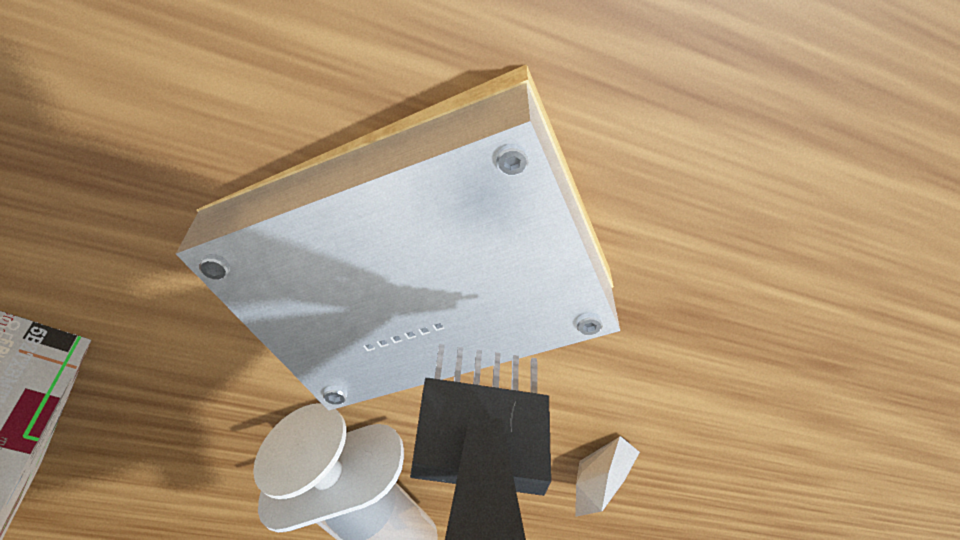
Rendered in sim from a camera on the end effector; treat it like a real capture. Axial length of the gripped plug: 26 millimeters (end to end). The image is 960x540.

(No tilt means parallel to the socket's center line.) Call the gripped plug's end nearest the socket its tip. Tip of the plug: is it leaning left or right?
Right.
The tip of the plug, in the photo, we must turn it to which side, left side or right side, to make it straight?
left
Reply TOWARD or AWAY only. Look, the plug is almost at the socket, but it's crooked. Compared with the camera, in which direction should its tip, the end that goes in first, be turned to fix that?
AWAY
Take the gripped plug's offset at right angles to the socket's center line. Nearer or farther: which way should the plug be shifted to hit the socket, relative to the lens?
Farther
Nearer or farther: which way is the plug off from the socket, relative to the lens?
Nearer
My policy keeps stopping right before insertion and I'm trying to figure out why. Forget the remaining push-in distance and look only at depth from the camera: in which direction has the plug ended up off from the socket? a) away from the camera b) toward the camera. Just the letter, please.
b
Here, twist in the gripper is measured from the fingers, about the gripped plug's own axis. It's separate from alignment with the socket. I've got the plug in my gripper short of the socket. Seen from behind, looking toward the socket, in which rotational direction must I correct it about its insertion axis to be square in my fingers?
Counter-clockwise
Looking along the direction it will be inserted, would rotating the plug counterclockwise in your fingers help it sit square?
Yes
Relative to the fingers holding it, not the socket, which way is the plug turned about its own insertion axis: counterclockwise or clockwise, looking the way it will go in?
Clockwise
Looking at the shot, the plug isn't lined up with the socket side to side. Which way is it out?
Right
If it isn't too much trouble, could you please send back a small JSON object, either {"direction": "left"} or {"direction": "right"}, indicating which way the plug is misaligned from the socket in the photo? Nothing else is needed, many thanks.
{"direction": "right"}
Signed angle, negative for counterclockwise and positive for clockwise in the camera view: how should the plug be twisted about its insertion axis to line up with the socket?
-33°
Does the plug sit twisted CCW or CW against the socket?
It sits twisted 33° CW.
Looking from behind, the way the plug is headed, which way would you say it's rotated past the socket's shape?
Clockwise.
